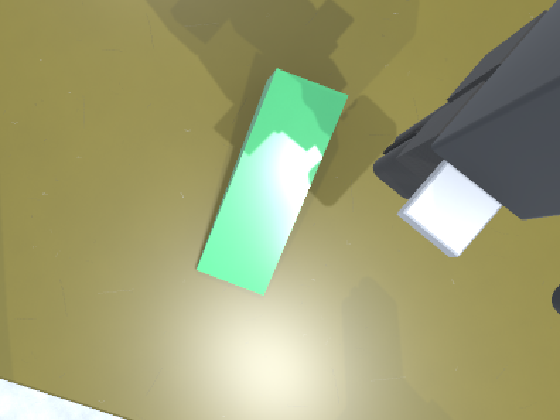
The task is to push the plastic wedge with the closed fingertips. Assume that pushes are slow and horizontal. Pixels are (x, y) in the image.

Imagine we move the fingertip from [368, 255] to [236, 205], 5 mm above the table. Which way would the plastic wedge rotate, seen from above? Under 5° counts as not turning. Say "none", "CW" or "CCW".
CW
